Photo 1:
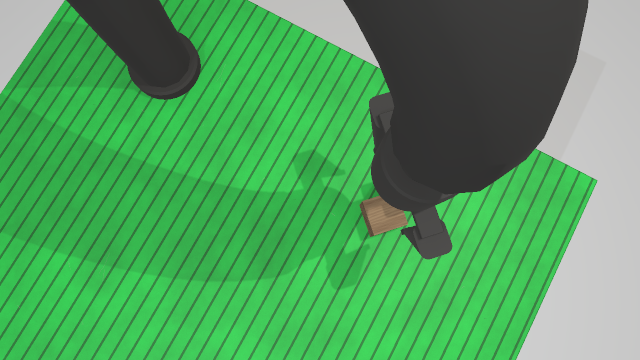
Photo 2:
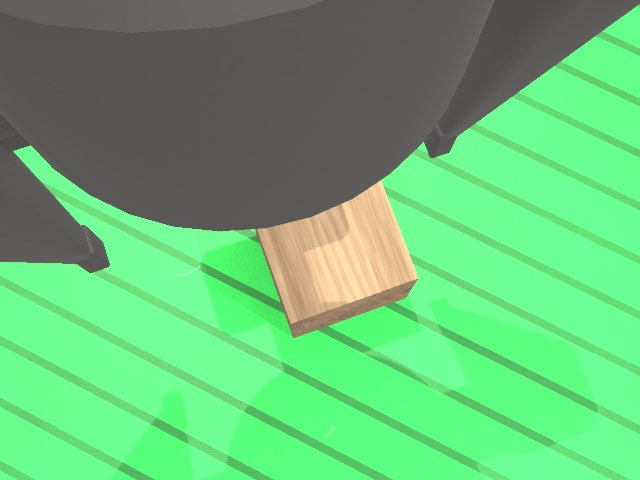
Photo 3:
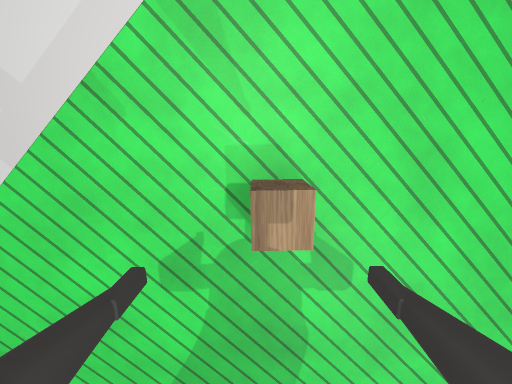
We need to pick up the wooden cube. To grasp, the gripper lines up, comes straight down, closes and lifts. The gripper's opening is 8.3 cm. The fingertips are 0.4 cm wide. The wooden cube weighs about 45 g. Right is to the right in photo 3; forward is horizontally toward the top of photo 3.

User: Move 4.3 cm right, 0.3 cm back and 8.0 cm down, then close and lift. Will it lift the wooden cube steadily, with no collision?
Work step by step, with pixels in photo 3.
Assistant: Open fingertips: [258, 213] and [370, 212]
Their height above the table: 2.4 cm
Way in: a finger hits the wooden cube at [251, 226].
Answer: No.
